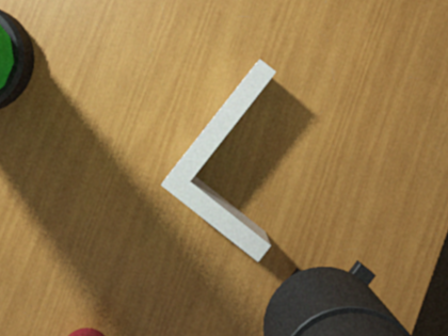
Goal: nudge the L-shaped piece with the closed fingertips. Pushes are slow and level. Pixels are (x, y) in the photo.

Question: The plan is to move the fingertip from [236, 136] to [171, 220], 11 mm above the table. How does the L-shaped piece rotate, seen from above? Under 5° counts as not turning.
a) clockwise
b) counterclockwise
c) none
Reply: c
